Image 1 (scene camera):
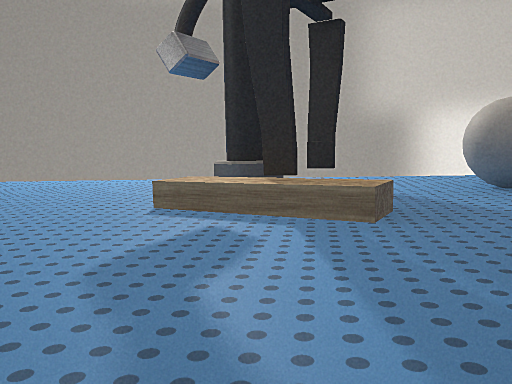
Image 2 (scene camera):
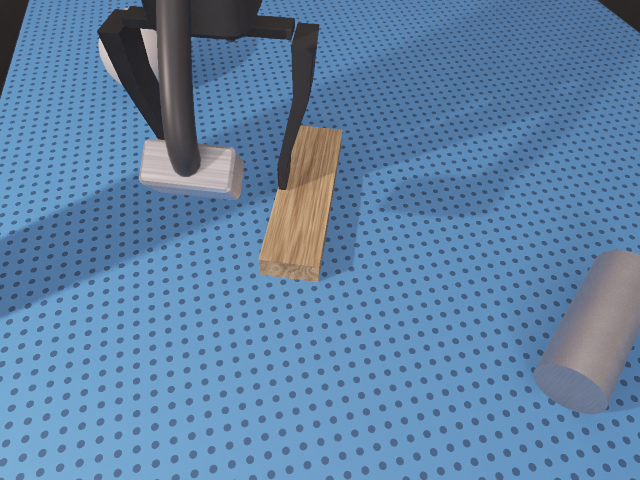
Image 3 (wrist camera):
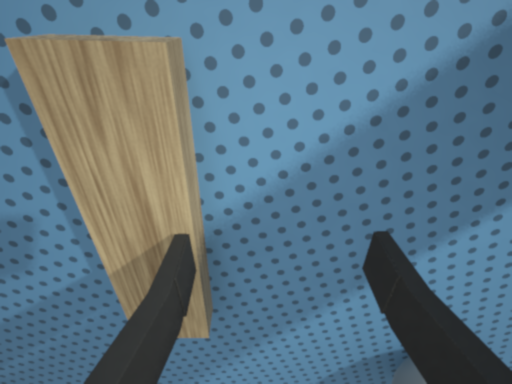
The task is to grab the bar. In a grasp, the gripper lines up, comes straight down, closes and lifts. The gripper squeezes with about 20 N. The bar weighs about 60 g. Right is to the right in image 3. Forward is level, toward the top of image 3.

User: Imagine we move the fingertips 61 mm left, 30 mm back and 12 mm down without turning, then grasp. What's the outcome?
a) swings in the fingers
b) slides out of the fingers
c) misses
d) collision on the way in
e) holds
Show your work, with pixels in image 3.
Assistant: Open fingertips: [83, 278] and [223, 276]
Their height above the table: 8 mm
Way in: clear.
The fingers overlap it by 10 mm from their tips.
Width at the pads: 41 mm
Once gripped, the pads press on it about 5° from head-on.
Weight: about 60 g
Center of mass: [152, 229], 33 mm horizontally from the middle of where it's gripped
The pads can hold that.
Answer: e
